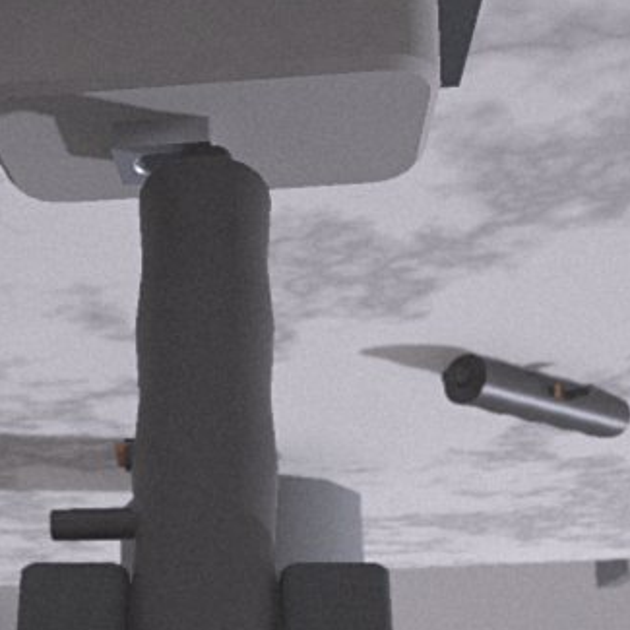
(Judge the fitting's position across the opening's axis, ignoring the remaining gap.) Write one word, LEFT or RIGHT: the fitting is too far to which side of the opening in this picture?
RIGHT
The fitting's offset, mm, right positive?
3.6 mm
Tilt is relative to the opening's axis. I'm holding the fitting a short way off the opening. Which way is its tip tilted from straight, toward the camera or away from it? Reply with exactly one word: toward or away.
away
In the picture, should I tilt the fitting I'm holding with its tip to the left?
Yes
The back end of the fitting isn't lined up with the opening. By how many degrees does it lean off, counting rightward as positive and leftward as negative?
-1.6°
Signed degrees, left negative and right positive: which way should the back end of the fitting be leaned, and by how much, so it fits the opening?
+1.6°
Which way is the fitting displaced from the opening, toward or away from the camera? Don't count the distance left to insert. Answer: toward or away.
toward
